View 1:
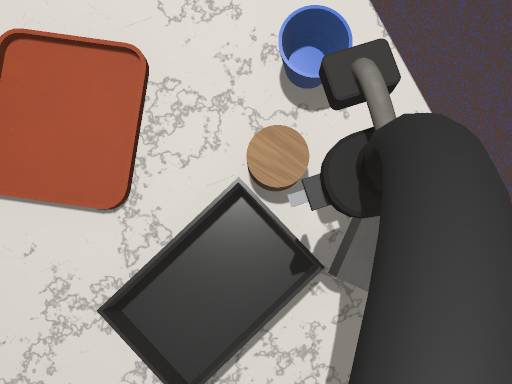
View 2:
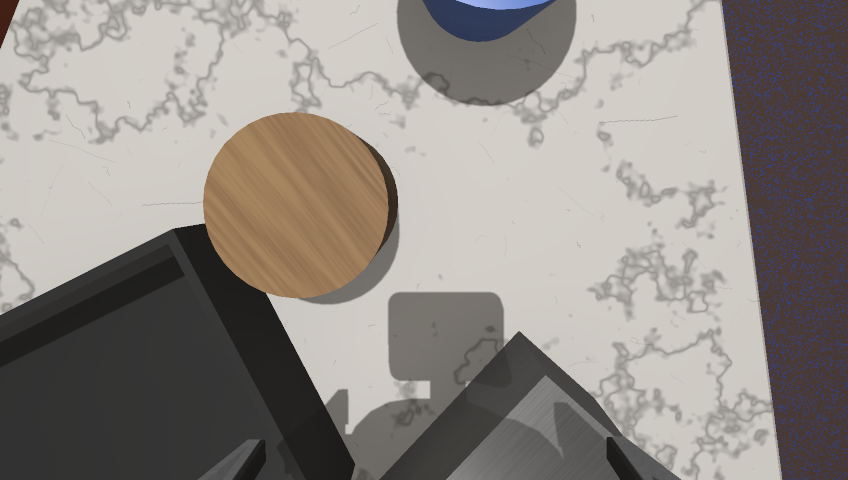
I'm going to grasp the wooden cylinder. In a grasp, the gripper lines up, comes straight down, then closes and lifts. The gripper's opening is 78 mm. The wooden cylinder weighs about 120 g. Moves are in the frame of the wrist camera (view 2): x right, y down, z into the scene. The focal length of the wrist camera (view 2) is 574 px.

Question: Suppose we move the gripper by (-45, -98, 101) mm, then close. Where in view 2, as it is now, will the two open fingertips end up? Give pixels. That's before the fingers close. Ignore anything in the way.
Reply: (222, 118) and (414, 115)

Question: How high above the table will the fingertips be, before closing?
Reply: 22 mm

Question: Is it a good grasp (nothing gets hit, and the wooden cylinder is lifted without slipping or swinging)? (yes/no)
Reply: no
